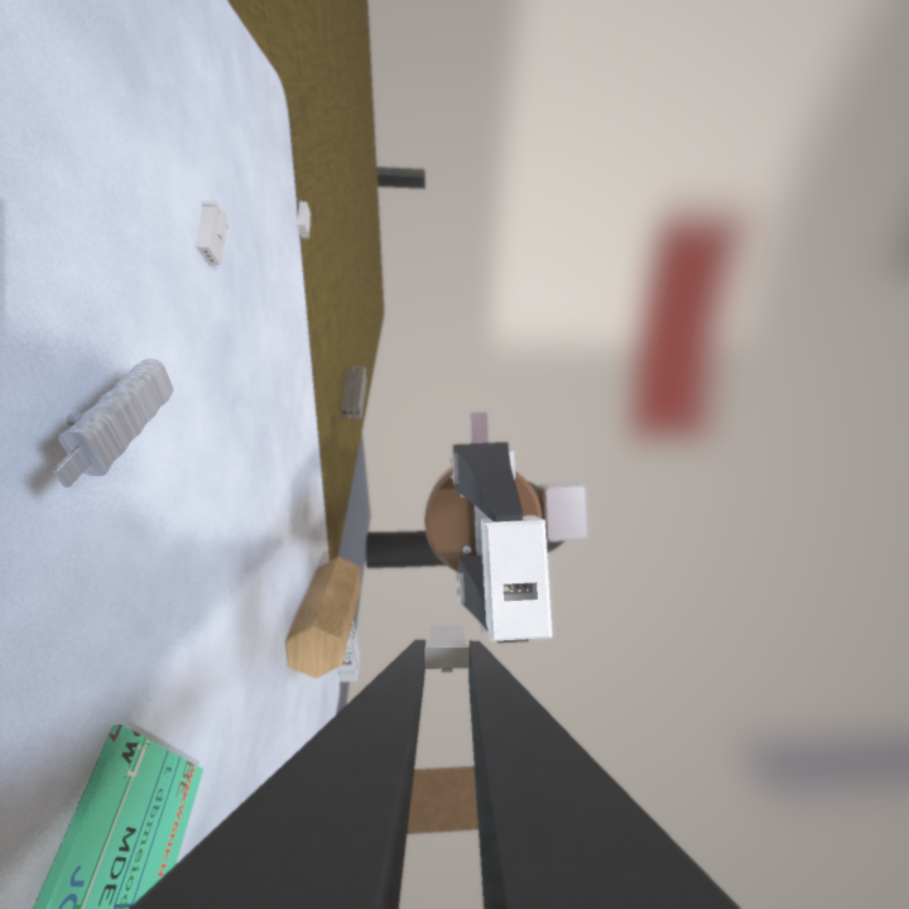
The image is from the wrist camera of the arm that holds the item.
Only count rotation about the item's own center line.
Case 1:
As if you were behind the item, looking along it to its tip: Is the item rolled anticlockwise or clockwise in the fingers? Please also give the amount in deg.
1° anticlockwise
